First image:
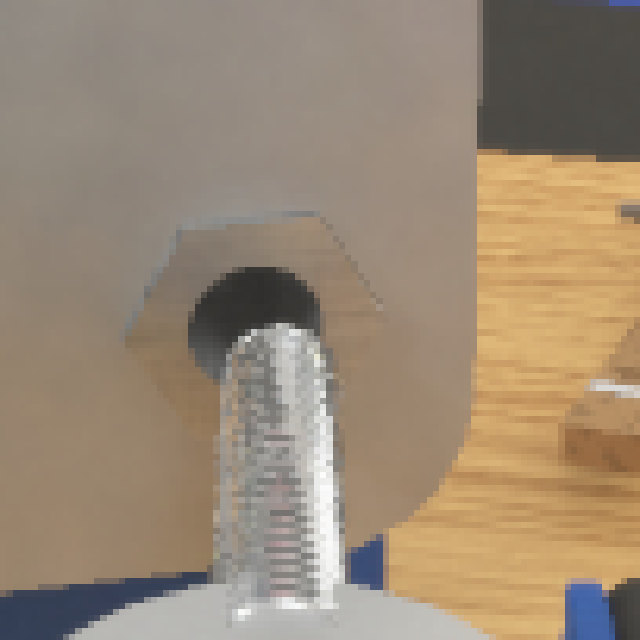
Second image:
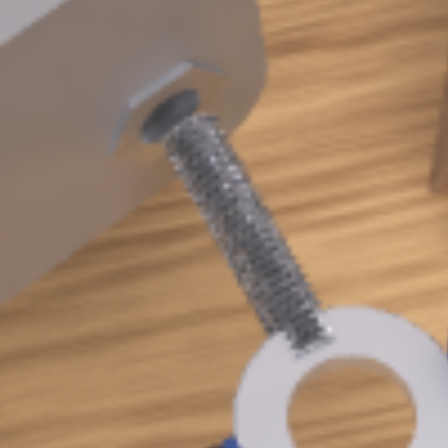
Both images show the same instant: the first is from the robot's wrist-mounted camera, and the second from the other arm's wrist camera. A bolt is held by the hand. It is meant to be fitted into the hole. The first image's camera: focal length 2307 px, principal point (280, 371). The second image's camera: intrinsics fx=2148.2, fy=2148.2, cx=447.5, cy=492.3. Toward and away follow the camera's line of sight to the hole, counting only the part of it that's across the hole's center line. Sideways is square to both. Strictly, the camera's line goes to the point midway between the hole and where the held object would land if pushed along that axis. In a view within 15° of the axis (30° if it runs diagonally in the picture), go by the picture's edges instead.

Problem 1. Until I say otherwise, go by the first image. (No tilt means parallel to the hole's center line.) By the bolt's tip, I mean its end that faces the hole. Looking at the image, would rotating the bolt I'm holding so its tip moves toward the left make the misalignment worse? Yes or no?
No

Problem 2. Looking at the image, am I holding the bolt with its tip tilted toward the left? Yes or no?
No
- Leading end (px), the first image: (280, 375)
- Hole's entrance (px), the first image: (256, 329)
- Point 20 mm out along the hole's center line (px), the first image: (313, 461)
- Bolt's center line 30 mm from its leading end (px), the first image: (280, 627)
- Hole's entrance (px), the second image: (170, 117)
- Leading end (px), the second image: (189, 131)
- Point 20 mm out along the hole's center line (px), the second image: (270, 234)
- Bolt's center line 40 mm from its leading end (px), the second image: (341, 404)
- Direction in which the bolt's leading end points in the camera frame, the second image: [-0.48, -0.85, 0.20]
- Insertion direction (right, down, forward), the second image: [-0.63, -0.74, 0.22]
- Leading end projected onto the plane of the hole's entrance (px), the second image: (181, 121)
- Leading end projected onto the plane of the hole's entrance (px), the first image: (276, 365)

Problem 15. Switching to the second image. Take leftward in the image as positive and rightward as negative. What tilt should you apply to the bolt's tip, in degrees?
11°

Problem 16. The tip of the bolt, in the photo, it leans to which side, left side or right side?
right
